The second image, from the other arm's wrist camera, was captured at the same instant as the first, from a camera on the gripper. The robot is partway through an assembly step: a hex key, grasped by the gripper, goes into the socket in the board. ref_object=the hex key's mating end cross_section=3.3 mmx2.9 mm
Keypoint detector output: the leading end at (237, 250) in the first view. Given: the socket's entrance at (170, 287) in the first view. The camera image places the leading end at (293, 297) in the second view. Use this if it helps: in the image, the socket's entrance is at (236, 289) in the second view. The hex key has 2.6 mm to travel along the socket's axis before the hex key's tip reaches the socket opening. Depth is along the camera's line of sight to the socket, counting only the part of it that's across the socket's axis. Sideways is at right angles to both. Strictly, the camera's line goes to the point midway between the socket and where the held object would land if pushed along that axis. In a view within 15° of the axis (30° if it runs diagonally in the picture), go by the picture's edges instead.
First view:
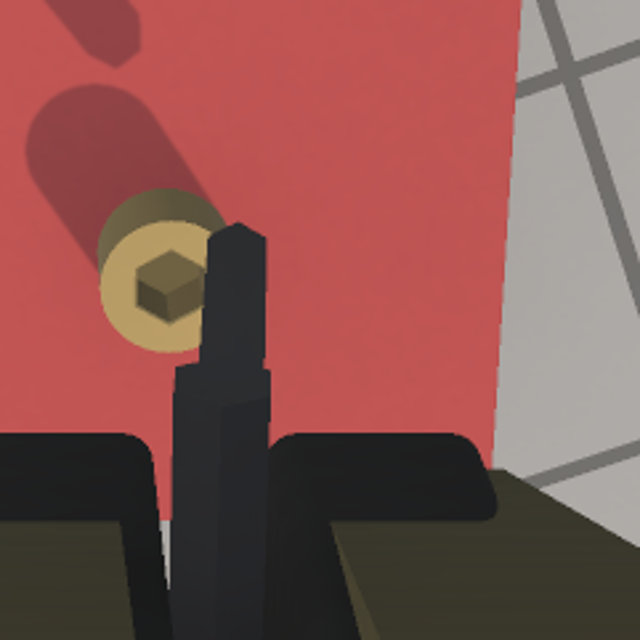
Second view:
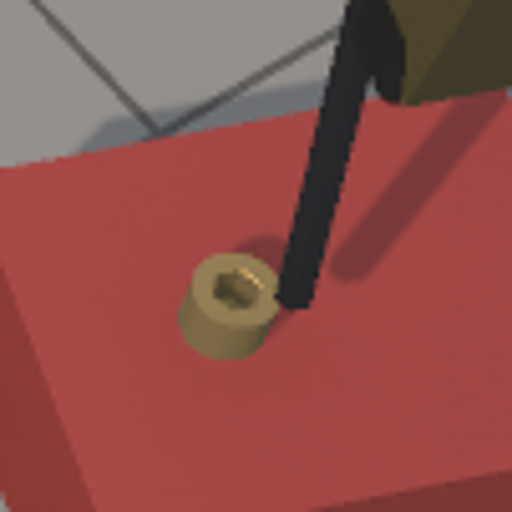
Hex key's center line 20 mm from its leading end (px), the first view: (227, 449)
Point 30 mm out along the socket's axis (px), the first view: (214, 574)
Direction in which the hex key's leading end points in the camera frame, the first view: [0.10, -0.36, 0.93]
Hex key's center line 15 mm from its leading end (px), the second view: (324, 175)
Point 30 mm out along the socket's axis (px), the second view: (334, 64)
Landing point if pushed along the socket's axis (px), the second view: (285, 314)
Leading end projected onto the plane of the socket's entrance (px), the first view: (232, 232)
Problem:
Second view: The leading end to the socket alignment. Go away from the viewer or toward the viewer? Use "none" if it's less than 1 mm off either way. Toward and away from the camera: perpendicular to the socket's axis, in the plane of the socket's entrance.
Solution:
none
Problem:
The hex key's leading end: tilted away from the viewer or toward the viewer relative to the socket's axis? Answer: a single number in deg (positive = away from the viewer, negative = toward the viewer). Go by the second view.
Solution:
-2
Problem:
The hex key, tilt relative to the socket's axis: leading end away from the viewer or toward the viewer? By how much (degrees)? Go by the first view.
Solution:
Toward, 2°
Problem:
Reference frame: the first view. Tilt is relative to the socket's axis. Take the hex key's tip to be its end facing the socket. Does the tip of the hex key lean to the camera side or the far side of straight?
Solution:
It leans to the camera side, by 2°.
